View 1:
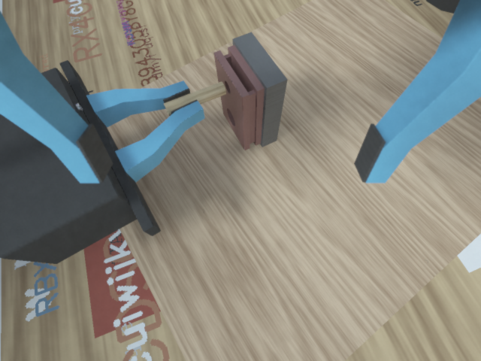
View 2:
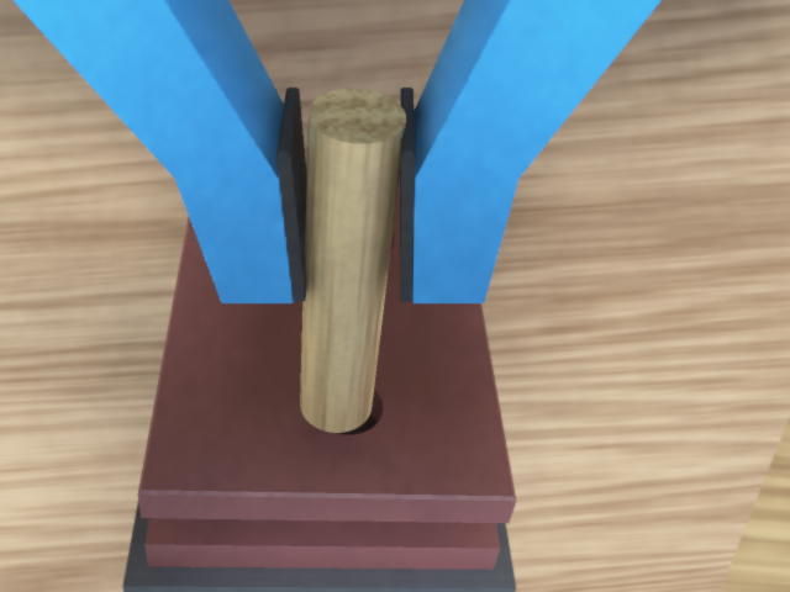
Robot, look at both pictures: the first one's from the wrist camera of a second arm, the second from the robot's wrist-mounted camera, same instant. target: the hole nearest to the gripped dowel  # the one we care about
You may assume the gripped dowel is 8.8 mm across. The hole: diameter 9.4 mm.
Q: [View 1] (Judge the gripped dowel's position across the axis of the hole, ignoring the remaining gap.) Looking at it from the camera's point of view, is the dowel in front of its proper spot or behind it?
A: front
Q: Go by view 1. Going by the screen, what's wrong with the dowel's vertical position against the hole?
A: It's high
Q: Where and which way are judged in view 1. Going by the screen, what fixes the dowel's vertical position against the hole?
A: Bring it lower
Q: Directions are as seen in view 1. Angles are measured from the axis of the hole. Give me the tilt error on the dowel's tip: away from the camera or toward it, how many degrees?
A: Away from the camera, 2°
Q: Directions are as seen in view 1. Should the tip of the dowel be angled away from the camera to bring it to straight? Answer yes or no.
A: no
